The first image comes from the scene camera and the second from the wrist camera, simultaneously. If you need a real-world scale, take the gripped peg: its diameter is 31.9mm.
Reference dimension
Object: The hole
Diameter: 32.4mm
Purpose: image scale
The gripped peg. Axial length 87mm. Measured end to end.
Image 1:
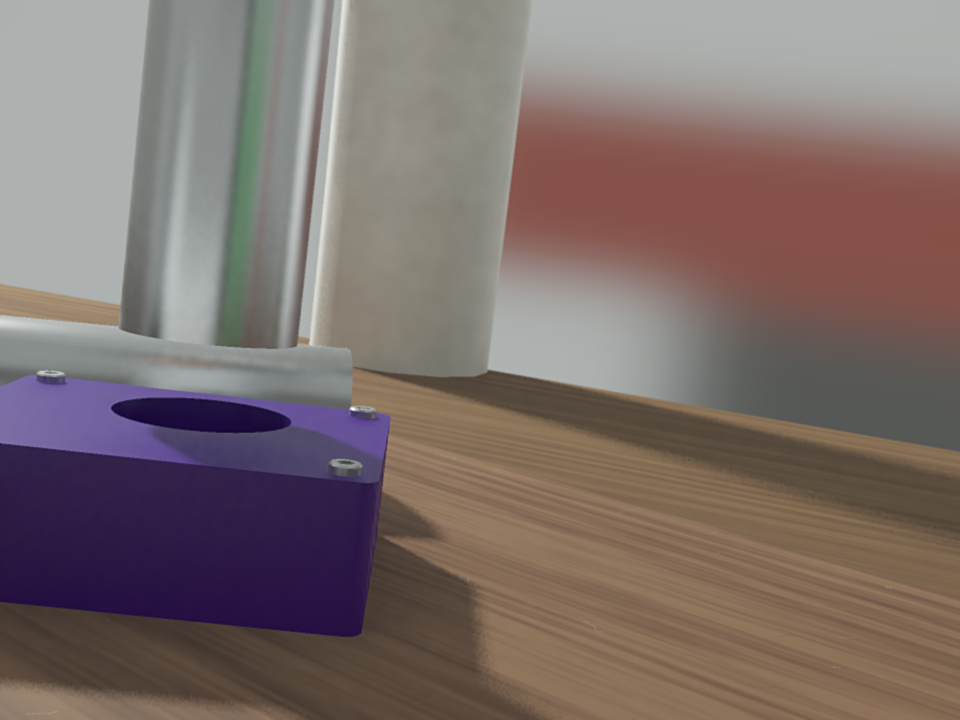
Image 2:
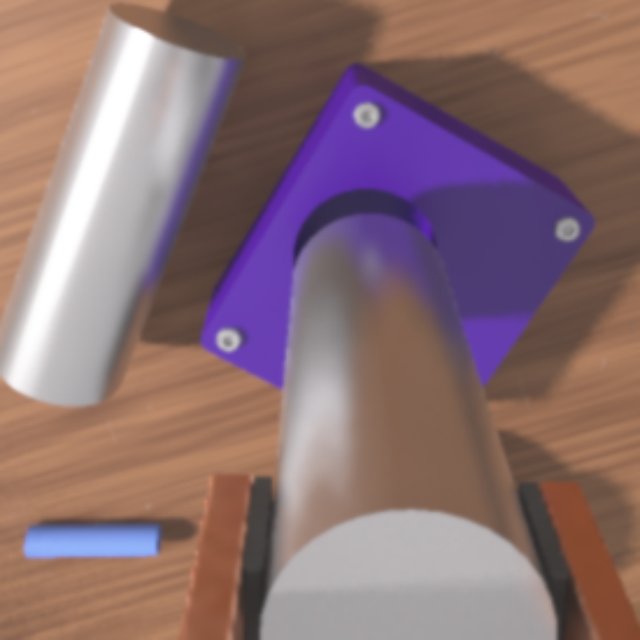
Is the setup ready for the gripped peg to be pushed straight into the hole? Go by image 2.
Yes. It's lined up and straight, so push it straight in.
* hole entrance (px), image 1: (202,414)
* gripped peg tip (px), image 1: (209,336)
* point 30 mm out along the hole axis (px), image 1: (218,251)
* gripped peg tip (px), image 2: (369,286)
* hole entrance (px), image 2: (365,256)
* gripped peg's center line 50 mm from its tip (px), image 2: (385,433)
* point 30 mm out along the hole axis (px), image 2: (375,323)
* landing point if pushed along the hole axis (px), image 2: (365,257)
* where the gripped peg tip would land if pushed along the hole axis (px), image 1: (202,414)
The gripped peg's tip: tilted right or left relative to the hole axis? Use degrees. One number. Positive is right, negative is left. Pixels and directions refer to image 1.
0
